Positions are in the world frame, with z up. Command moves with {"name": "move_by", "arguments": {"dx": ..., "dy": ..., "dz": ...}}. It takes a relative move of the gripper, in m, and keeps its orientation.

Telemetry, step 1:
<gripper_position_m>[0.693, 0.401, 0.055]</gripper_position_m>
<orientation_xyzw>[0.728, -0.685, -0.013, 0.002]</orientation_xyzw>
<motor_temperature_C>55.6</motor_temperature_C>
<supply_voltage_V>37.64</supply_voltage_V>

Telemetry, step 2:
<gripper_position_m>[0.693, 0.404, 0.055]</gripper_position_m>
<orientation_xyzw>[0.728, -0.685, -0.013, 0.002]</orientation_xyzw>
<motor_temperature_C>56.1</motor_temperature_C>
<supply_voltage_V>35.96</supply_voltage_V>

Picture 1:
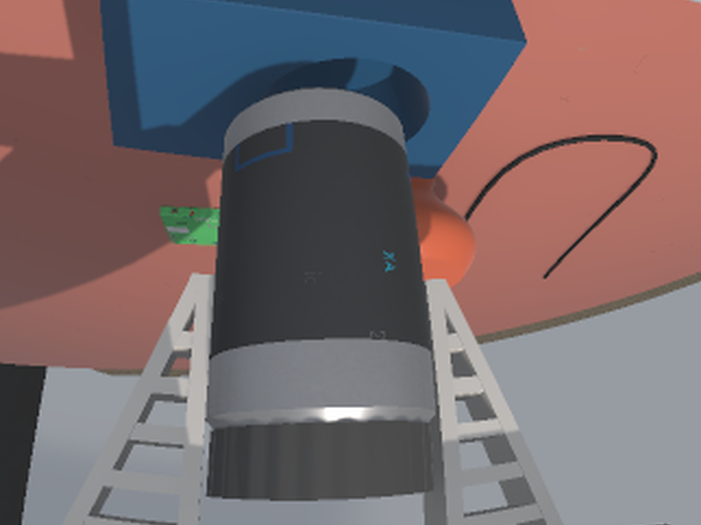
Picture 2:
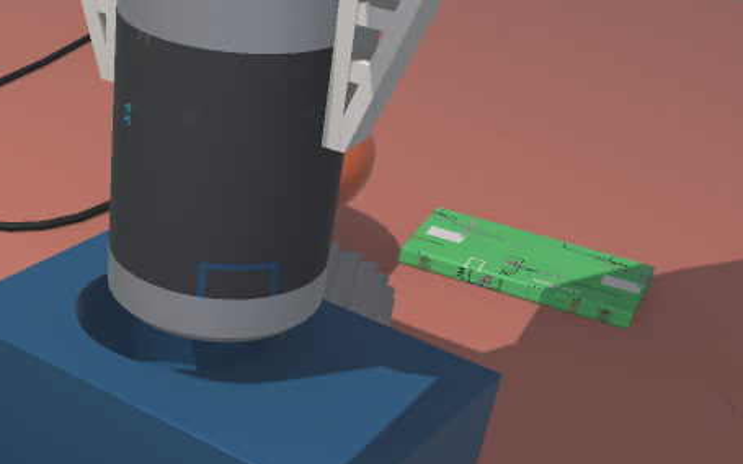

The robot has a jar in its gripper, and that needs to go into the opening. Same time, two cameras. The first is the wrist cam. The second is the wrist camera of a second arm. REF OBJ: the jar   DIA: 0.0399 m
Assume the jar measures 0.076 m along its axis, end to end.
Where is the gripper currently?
[0.693, 0.404, 0.055]
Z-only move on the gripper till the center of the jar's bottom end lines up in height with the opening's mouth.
{"name": "move_by", "arguments": {"dx": 0.000, "dy": 0.000, "dz": -0.008}}
